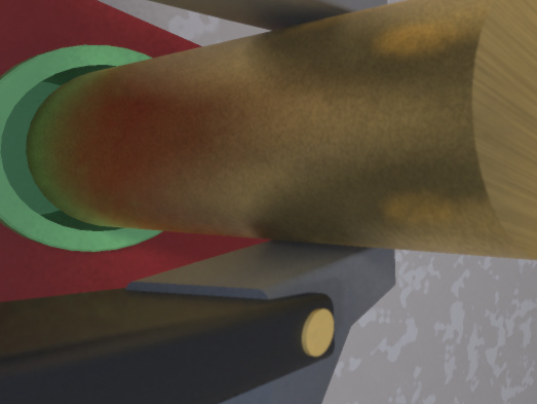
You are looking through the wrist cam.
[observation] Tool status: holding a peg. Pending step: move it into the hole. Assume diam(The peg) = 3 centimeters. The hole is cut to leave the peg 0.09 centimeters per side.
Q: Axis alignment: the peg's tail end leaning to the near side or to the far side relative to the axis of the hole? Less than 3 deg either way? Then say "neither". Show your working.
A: If it were straight, the peg would be seen about 20° from end-on
It's seen about 24° from end-on
Its tail end leans 24 - 20 = 4° to the far side, so its tip points to the near side
Answer: far side
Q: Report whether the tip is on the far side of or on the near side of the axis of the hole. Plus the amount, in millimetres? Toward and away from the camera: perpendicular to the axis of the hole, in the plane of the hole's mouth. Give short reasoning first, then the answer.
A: Tip at x=126, y=147, hole at x=111, y=147
Gap along the axis ≈ 2.8 mm
Pushed straight in, it lands at x=119, y=147
Its miss has a component of 8.7 px to the far side
Scale that way ≈ 6.05 px/mm
Offset = 8.7 / 6.05 = 1.4 mm
Answer: far side, 1.4 mm
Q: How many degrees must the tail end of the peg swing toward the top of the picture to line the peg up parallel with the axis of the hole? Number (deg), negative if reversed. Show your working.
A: Tip at x=126, y=147
50 mm back along its center line: x=294, y=135
If it were straight, that would be at x=277, y=147
The difference has a component of 11.8 px toward the top of the picture
At about 6.99 px/mm, that's 11.8 / 6.99 = 1.7 mm
Its tail end leans asin(1.7 / 50) = 2° that way, so its tip points toward the bottom of the picture
Answer: -2
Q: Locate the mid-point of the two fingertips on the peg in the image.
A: x=335, y=133
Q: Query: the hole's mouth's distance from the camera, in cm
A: 13.3 cm
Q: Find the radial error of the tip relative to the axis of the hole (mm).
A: 1.4 mm
